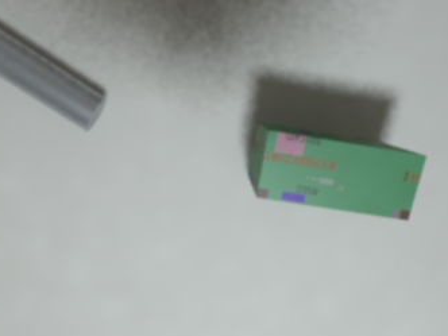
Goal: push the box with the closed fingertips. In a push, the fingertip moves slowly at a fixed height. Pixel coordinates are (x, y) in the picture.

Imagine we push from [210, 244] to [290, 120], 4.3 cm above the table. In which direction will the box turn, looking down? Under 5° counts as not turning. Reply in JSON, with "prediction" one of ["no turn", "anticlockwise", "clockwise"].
{"prediction": "clockwise"}
